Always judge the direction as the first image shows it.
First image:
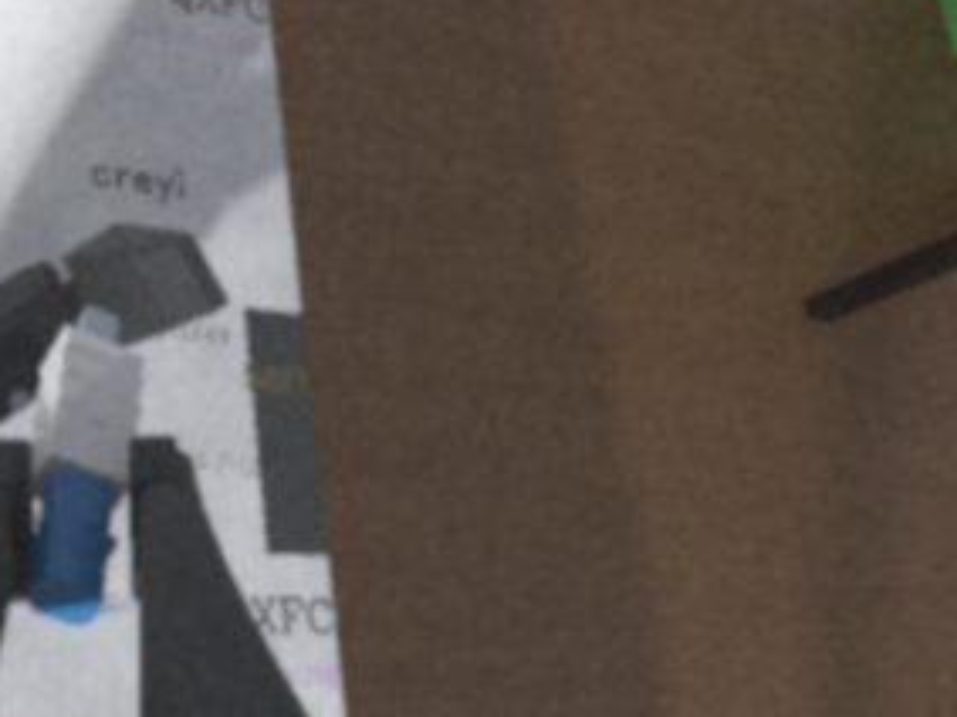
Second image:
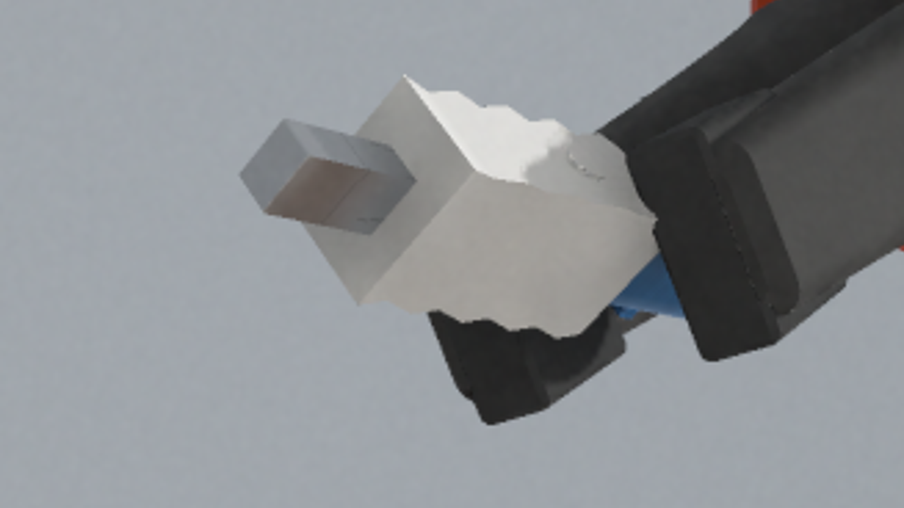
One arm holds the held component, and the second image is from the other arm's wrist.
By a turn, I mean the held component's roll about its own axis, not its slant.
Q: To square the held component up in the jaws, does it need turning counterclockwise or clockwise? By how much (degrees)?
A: 28 deg counterclockwise
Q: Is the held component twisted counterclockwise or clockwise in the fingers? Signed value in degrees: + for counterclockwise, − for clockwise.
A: -28
